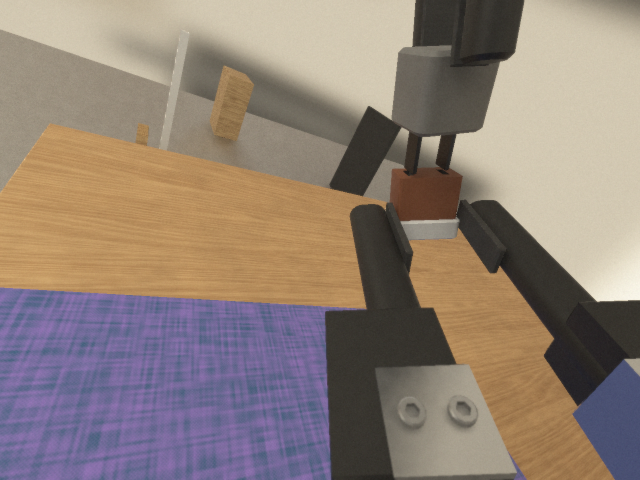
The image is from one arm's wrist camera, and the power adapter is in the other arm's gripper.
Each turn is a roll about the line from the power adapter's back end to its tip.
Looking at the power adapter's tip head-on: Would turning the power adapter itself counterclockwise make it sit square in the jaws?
Yes

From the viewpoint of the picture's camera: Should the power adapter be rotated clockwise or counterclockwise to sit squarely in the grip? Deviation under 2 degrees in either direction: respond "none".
Clockwise

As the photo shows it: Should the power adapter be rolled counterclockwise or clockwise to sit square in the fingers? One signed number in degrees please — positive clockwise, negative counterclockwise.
+13
